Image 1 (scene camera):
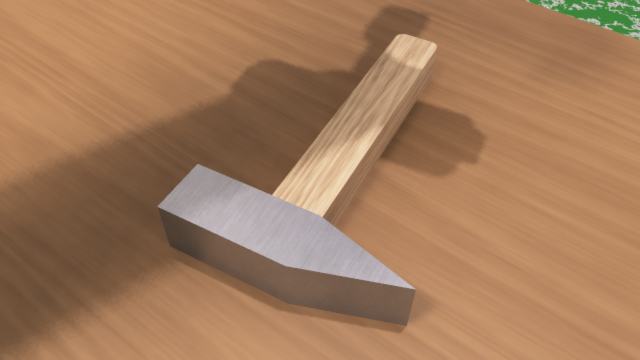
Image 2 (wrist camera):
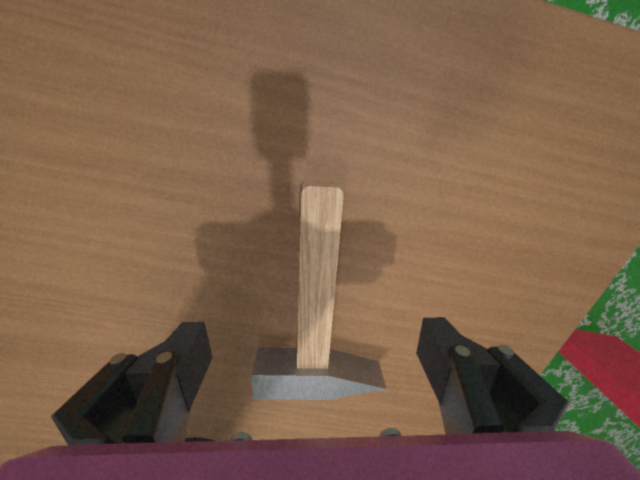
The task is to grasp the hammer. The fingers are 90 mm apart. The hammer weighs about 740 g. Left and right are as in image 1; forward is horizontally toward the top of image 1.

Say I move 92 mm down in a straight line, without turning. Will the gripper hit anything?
No.
